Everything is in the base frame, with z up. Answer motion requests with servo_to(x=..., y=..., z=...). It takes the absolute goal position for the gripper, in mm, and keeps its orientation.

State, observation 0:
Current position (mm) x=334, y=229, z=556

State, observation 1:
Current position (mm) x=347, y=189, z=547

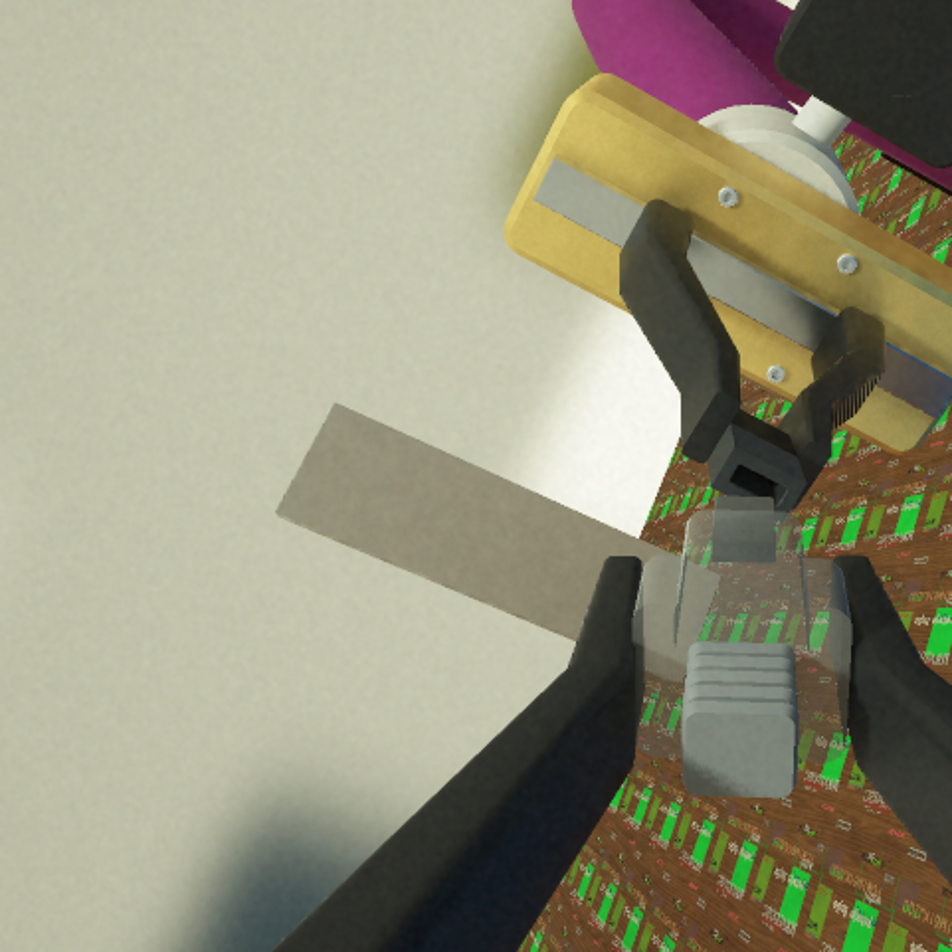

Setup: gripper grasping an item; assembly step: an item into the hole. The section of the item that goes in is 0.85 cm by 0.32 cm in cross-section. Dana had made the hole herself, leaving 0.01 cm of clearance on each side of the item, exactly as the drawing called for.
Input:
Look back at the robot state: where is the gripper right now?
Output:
x=347, y=189, z=547
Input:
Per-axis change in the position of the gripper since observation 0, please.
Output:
x=13, y=-40, z=-9
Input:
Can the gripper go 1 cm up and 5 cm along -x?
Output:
servo_to(x=297, y=189, z=557)
